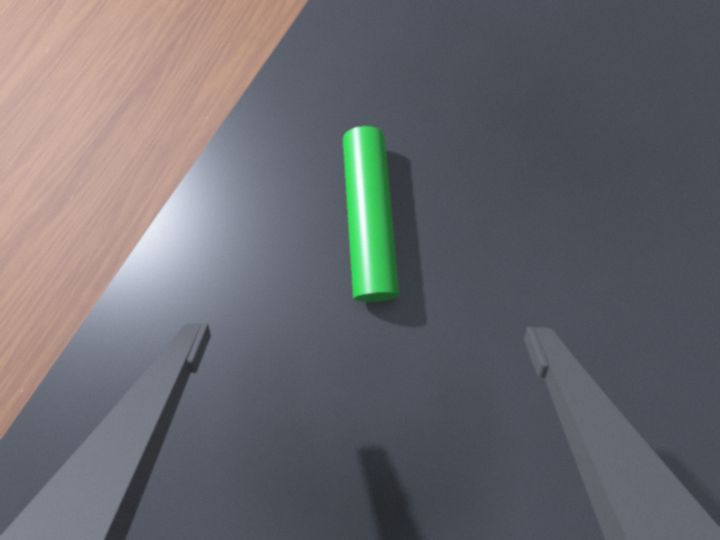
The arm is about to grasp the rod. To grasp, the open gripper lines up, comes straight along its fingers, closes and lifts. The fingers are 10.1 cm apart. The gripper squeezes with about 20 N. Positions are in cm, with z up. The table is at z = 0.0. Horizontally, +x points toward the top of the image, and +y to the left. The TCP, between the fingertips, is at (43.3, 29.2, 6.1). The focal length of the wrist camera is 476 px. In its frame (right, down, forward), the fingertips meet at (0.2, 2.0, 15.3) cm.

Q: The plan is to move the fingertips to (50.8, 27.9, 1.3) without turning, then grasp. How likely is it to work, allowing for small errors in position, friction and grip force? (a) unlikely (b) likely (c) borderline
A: c
